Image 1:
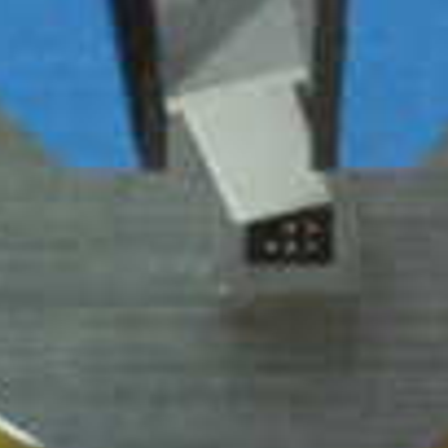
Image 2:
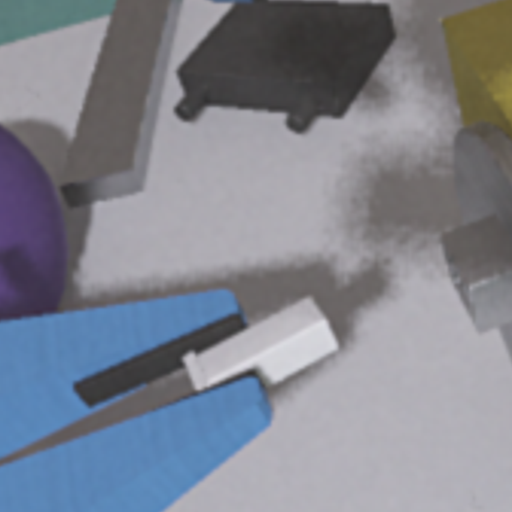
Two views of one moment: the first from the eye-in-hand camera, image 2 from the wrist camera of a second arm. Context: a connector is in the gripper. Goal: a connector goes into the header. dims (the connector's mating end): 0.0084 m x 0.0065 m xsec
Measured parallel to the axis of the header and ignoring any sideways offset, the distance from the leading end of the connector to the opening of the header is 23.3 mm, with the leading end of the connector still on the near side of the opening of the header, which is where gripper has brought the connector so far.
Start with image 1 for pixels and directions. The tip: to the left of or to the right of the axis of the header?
left
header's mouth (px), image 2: (458, 285)
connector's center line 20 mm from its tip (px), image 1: (234, 64)
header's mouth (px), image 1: (288, 231)
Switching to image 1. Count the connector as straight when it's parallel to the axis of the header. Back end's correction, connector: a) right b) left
a
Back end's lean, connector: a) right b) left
b
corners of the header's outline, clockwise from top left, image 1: (243, 198), (334, 198), (334, 265), (242, 265)
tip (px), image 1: (277, 178)
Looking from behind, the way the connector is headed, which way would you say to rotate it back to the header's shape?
Clockwise.
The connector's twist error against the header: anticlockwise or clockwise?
The twist error is anticlockwise.
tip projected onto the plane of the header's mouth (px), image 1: (277, 275)
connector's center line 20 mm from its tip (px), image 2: (218, 378)
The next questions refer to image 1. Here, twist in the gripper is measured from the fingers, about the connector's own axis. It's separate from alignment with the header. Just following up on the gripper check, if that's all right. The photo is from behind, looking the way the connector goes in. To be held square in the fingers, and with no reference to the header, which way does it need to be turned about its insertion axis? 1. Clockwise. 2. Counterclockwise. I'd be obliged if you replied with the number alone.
1
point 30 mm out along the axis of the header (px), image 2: (294, 348)
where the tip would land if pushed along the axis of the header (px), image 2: (455, 271)
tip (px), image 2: (325, 321)
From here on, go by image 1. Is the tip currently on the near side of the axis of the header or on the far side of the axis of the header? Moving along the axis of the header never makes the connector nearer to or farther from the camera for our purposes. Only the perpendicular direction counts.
near side
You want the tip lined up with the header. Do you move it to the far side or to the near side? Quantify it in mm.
far side, 4.6 mm
